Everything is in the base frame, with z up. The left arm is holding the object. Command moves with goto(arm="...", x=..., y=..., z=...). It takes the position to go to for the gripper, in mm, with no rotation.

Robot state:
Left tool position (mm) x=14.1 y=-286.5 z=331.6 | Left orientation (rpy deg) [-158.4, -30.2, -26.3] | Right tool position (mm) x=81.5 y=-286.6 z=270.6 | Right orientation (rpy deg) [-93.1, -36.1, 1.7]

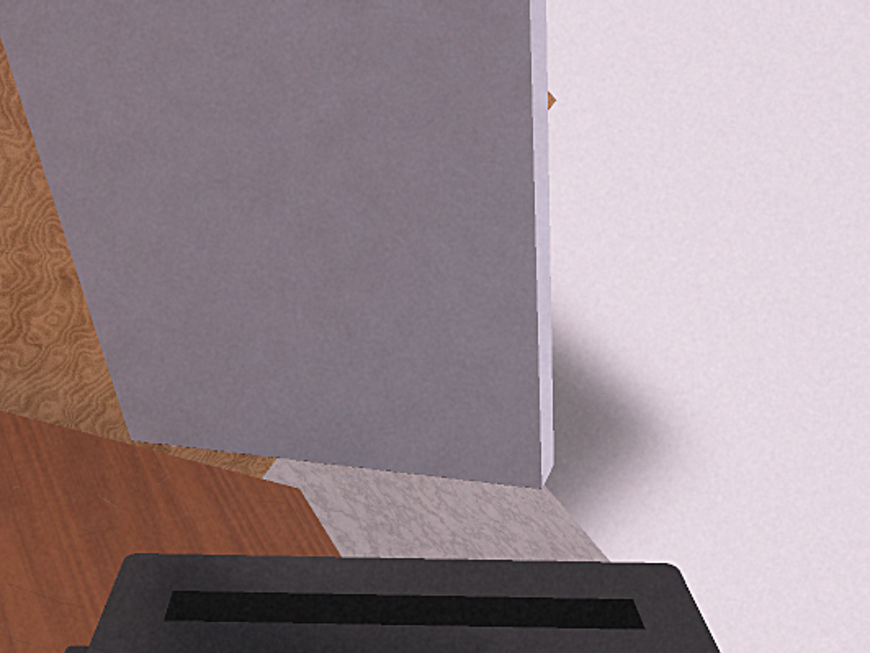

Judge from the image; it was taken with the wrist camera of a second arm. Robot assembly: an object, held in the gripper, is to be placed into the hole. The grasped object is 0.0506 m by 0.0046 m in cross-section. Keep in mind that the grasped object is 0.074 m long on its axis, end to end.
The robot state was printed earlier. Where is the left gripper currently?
x=14.1 y=-286.5 z=331.6

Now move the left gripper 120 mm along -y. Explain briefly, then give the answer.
Now at x=14.1 y=-286.5 z=331.6
Move by x=0.0 y=-120.0 z=0.0
x: 14.1 + 0.0 = 14.1
y: -286.5 - 120.0 = -406.5
z: 331.6 + 0.0 = 331.6
Final answer: goto(arm="left", x=14.1, y=-406.5, z=331.6)
